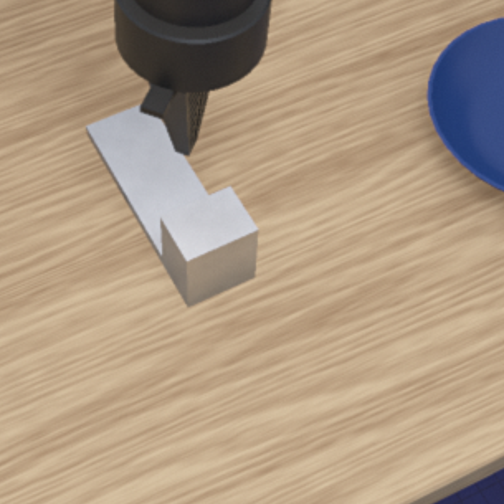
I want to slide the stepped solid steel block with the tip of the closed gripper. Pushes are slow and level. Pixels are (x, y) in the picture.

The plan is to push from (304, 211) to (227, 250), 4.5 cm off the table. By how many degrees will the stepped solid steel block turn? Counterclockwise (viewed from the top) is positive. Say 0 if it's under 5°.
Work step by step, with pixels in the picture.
In the picture, it goes mostly left.
The center of mass is at (188, 222). Projected to the push's height, it's at (188, 201).
The push's line passes below the center of mass.
Pushing left, below the center of mass, turns it clockwise.
Answer: -20
